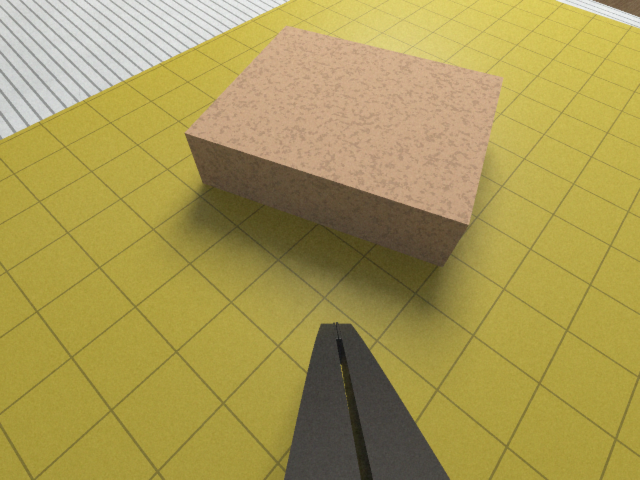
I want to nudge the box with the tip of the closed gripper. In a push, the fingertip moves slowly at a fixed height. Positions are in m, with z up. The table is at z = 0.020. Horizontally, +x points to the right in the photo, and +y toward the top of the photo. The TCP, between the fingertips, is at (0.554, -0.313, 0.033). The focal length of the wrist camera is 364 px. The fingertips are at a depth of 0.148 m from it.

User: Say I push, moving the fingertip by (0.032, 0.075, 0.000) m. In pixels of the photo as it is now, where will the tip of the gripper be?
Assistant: (393, 193)

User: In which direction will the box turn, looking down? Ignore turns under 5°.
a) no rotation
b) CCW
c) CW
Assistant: b

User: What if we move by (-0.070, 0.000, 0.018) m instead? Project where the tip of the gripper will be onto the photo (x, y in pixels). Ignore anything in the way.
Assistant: (143, 316)

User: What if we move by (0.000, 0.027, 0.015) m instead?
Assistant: (336, 256)

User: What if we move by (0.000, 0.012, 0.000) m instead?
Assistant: (334, 305)
